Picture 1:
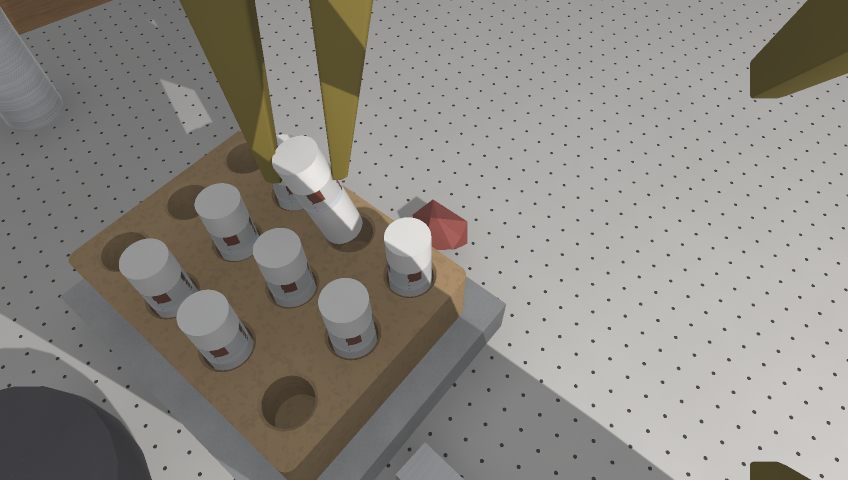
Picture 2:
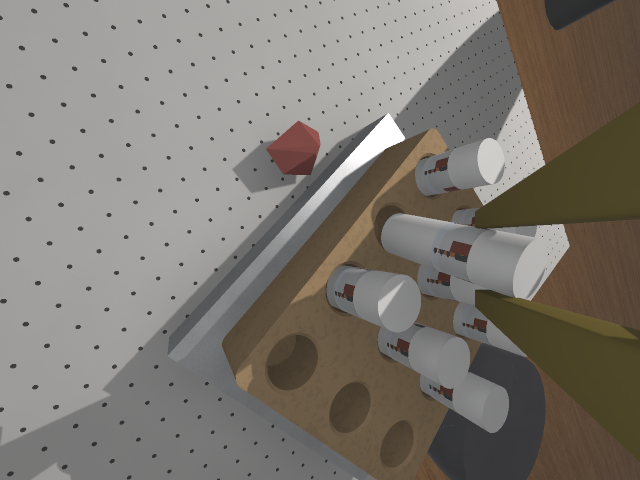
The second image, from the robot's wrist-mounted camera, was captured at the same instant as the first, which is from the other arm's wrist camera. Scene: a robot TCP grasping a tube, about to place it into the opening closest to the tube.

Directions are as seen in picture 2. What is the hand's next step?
Swing the tube's rear end 13° up in the image and 2° towards the camera, pivoting on its tip. Shift the tube 3.4 mm up in the image and 1.6 mm away from the camera. Then push it straight in.
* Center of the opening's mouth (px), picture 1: [350, 230]
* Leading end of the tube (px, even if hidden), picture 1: [343, 226]
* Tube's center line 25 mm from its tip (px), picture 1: [327, 203]
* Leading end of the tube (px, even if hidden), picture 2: [395, 233]
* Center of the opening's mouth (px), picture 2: [394, 227]
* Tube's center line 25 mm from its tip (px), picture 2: [432, 243]
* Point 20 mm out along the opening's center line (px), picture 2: [421, 225]
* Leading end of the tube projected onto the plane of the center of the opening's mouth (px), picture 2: [392, 233]
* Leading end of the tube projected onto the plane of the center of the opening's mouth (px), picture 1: [344, 229]
